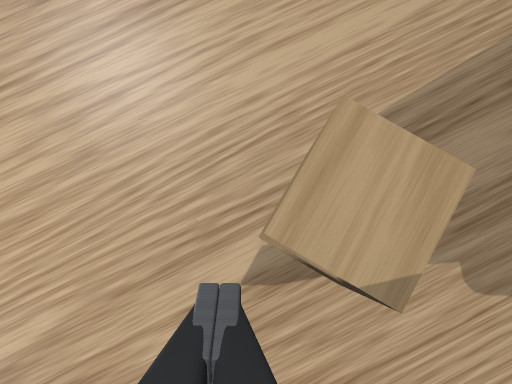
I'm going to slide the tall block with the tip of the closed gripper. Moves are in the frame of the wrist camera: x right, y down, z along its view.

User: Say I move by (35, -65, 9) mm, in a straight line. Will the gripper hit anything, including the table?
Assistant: Yes

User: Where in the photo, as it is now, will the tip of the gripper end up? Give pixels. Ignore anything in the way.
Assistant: (321, 108)
